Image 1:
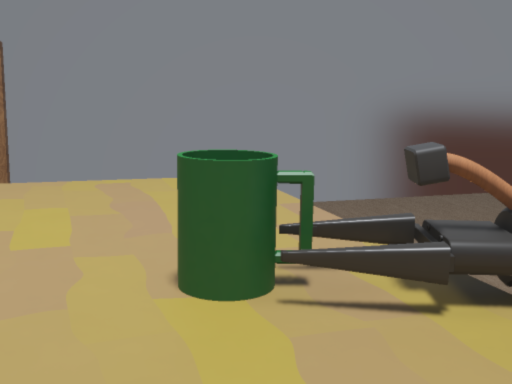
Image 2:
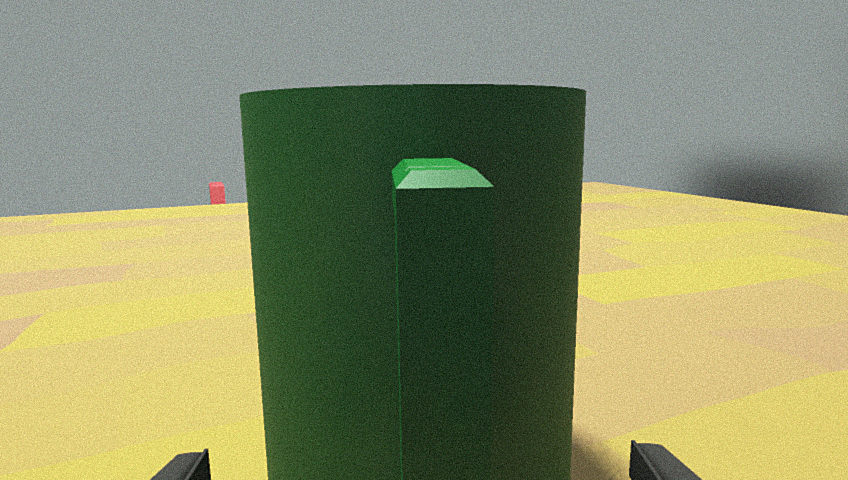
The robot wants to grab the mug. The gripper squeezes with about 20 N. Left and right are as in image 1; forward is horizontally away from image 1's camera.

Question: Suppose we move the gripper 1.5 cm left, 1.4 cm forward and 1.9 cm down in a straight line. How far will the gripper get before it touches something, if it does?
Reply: About 0.9 cm
